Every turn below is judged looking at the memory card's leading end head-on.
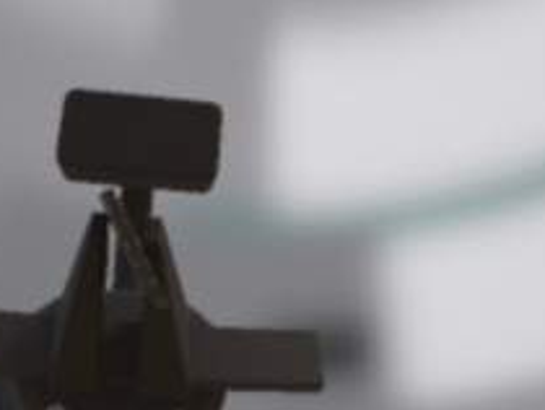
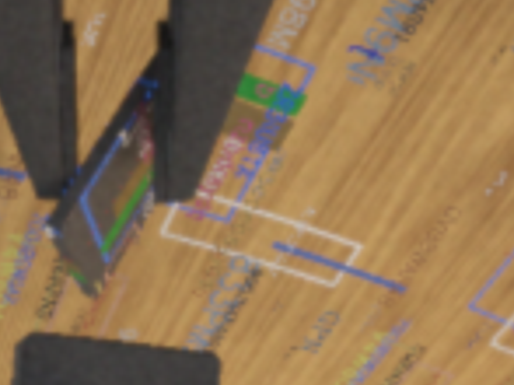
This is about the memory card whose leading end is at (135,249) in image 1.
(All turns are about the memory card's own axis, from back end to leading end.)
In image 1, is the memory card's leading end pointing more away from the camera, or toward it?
Toward
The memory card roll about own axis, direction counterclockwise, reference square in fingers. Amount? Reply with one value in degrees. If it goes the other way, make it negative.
29
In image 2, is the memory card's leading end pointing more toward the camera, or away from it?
Away
